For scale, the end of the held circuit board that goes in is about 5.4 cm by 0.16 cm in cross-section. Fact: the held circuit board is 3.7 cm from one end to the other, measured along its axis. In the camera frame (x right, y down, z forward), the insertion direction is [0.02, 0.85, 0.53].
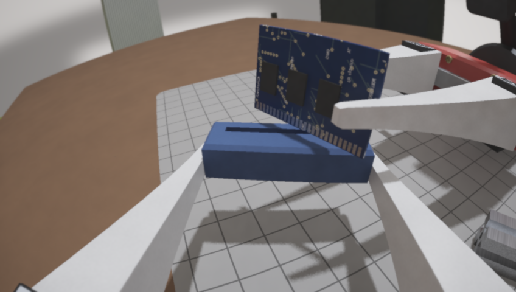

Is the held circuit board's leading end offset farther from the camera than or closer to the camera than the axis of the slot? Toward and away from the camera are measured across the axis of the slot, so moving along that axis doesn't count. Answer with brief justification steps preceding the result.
Leading end at [303, 129], slot at [291, 131]
Gap along the axis ≈ 3.9 mm
Pushed straight in, it lands at [302, 138]
Its miss has a component of 6.2 px closer to the camera
Scale that way ≈ 1.26 px/mm
Offset = 6.2 / 1.26 = 4.9 mm
Final answer: closer

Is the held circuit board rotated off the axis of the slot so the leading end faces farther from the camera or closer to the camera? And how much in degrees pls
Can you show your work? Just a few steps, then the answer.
If it were straight, the held circuit board would be seen about 60° from end-on
It's seen about 63° from end-on
Its rear end leans 63 - 60 = 3° farther from the camera, so its leading end points closer to the camera
Final answer: closer, 3°

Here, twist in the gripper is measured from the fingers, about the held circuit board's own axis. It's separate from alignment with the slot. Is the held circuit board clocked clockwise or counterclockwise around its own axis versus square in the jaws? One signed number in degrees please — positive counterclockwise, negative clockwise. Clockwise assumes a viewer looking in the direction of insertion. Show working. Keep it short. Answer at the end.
Across its leading end, its midline runs from [256, 108] to [361, 157]
Square in the fingers, that would run from [277, 104] to [339, 167]
So it's rolled about 26° counterclockwise
Final answer: 26

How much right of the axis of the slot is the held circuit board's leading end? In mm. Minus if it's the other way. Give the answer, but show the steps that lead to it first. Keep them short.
Leading end at [303, 129], slot at [291, 131]
Gap along the axis ≈ 3.9 mm
Pushed straight in, it lands at [302, 138]
Its miss has a component of 11.1 px right
Scale that way ≈ 2.44 px/mm
Offset = 11.1 / 2.44 = 4.5 mm
Final answer: 4.5

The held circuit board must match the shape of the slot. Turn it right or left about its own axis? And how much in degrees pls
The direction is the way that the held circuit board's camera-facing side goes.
right, 40°

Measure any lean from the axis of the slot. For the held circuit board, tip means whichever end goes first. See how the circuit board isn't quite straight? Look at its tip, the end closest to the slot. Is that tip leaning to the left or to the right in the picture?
Left
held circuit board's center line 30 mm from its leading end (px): [313, 54]
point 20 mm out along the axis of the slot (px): [294, 86]
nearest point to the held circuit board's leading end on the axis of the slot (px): [292, 123]
